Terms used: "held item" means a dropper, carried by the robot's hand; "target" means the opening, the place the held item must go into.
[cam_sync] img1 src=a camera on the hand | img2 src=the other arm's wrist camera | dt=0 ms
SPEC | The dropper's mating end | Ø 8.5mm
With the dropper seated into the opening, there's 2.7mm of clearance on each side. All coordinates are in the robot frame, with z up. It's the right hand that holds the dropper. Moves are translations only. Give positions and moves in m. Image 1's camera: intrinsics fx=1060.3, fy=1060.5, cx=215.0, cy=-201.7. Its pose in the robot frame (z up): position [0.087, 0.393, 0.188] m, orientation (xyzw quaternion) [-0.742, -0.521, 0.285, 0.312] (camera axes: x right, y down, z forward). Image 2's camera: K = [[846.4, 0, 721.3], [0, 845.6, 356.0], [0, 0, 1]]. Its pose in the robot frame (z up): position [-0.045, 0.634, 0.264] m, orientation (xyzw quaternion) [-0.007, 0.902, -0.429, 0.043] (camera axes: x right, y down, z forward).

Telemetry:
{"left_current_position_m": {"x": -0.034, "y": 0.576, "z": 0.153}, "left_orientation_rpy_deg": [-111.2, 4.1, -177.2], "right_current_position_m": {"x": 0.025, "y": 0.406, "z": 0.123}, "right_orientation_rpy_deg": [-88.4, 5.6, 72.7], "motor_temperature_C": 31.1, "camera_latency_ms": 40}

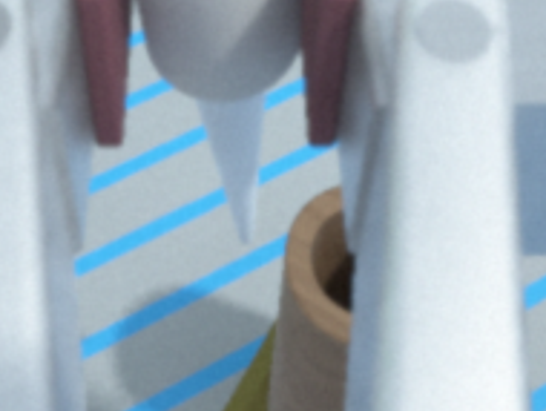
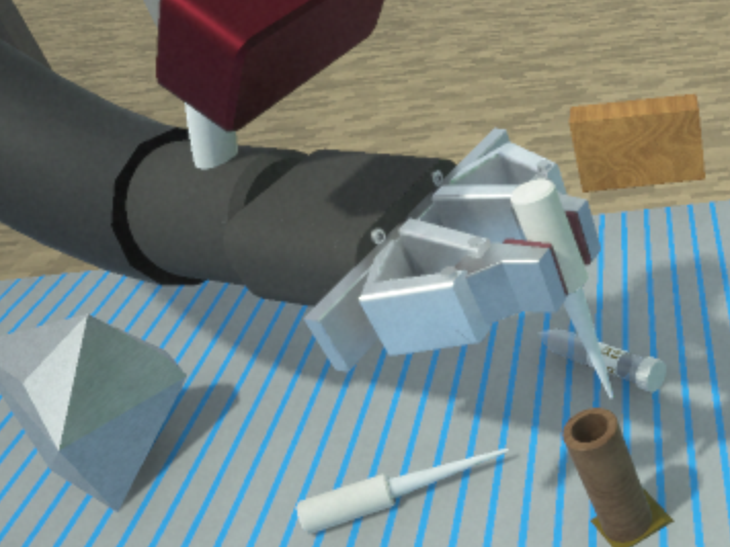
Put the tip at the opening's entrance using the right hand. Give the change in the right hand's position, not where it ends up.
{"x": 0.006, "y": 0.013, "z": -0.003}

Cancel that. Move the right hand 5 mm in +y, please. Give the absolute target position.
{"x": 0.025, "y": 0.411, "z": 0.123}
